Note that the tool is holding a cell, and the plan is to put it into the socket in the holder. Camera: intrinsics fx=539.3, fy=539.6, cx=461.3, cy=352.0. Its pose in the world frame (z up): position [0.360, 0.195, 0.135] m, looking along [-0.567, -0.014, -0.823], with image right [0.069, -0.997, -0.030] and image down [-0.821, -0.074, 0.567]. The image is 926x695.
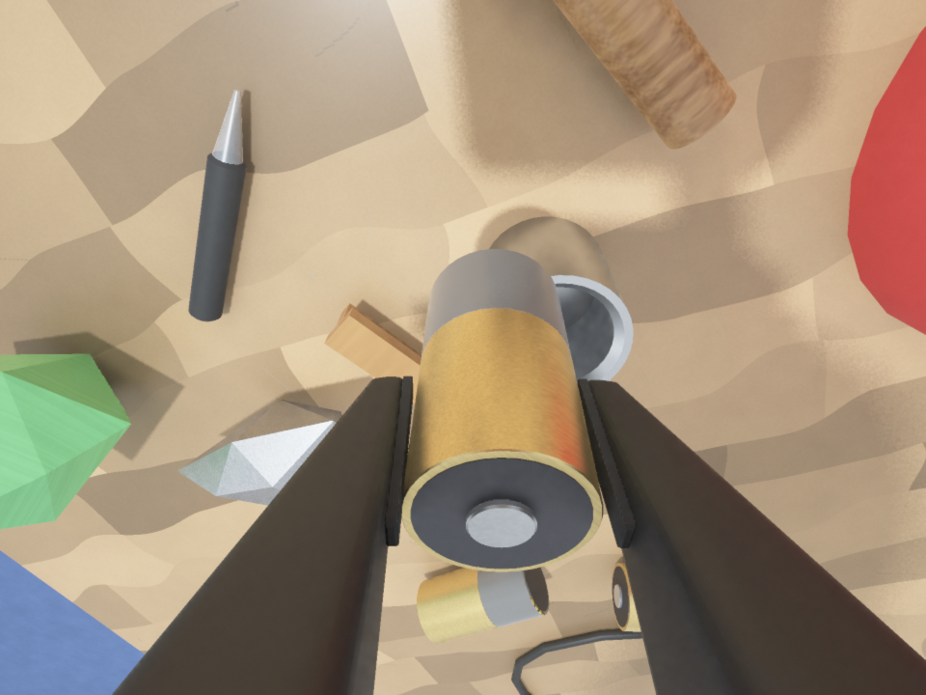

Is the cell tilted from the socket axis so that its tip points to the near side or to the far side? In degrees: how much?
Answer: Near side, 3 degrees

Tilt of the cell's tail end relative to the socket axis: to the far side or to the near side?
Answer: Far side

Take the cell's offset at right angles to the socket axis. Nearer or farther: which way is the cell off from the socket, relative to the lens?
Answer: Nearer

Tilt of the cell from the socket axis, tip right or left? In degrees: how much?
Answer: 0 degrees

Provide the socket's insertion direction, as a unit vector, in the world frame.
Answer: [0.00, 0.00, -1.00]

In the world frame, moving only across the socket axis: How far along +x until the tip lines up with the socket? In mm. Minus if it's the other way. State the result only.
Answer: -15.6

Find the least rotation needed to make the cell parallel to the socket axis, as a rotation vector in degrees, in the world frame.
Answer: [0, 3, 0]

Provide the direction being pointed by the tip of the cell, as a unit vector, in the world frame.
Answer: [0.06, 0.01, -1.00]

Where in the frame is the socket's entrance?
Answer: (556, 343)

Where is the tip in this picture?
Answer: (493, 306)

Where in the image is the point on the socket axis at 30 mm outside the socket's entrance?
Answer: (574, 430)

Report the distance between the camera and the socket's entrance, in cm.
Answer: 13.0 cm

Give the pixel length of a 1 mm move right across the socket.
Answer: 4.3
